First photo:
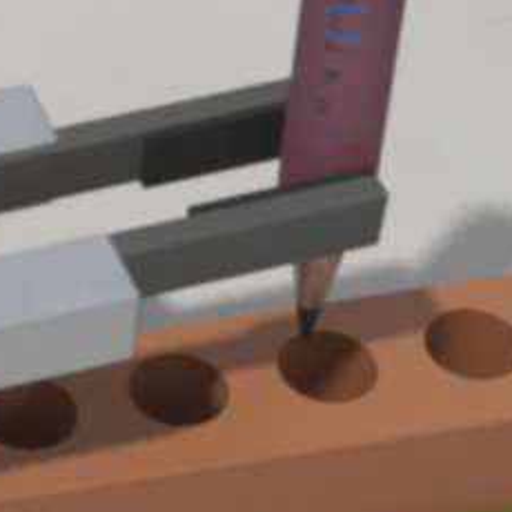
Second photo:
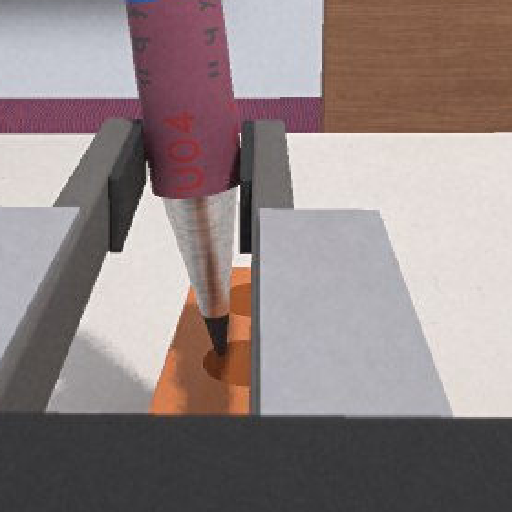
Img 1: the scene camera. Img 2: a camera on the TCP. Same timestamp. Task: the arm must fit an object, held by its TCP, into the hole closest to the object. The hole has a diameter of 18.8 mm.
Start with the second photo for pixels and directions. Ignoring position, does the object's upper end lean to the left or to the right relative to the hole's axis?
left
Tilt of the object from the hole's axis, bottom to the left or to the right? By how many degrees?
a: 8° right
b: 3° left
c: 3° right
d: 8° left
a
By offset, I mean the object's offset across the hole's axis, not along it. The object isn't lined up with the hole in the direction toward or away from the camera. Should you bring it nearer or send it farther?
Farther
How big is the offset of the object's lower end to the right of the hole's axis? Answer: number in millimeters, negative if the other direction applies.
-5.8
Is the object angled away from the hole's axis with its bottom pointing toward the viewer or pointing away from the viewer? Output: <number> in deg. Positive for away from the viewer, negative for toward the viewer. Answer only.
0
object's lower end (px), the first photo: (304, 337)
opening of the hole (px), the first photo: (327, 366)
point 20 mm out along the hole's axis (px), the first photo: (347, 288)
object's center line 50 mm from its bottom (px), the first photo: (337, 108)
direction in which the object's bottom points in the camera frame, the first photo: [0.03, 0.71, 0.70]
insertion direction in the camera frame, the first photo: [-0.01, 0.62, 0.78]
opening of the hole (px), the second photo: (251, 361)
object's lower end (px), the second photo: (221, 354)
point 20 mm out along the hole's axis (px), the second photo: (252, 262)
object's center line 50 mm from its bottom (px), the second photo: (186, 96)
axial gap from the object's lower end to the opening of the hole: 2.8 mm
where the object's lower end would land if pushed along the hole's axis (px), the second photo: (221, 368)
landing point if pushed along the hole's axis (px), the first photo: (302, 347)
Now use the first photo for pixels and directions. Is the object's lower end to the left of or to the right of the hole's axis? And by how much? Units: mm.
left, 5.3 mm
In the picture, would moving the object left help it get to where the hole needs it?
No
